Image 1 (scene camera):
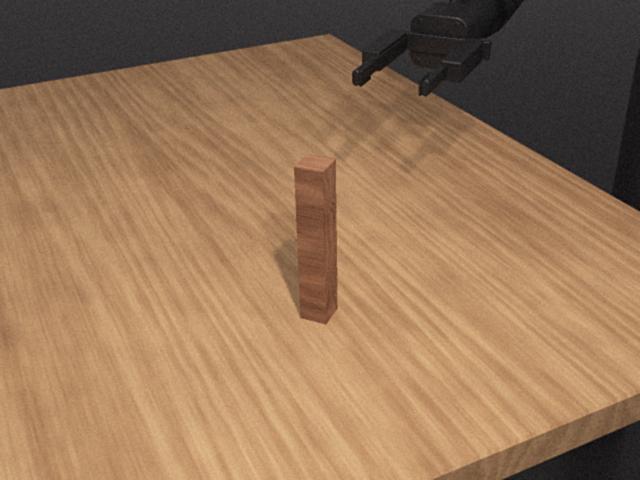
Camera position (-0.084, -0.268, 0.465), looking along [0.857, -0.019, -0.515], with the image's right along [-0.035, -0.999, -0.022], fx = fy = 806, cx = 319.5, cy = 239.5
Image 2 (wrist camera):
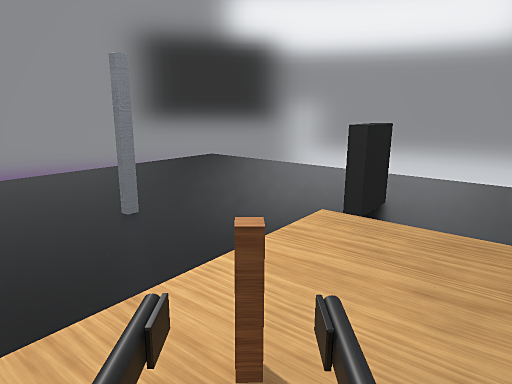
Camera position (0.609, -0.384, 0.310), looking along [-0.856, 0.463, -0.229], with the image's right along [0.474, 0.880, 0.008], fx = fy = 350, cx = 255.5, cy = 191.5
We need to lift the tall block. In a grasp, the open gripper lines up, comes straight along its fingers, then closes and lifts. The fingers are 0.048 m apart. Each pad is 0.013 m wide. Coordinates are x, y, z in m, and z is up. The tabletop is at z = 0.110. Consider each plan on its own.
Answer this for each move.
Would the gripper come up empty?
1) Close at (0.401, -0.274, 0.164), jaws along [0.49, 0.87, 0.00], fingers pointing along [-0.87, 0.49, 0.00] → No
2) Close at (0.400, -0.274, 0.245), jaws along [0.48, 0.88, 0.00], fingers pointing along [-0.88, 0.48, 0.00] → Yes
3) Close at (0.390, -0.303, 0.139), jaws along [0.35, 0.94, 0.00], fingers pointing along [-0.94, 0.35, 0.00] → Yes
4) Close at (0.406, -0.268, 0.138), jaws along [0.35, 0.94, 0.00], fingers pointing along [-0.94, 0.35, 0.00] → No
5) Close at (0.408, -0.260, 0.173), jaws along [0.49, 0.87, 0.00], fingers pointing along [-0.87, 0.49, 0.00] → Yes
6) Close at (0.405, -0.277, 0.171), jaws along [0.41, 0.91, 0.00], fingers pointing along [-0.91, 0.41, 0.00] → No
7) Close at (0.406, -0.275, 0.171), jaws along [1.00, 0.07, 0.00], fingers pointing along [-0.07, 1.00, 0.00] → No
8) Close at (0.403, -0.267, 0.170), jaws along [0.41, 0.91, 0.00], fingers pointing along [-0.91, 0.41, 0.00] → No
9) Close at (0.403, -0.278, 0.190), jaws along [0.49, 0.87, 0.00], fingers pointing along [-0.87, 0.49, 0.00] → No
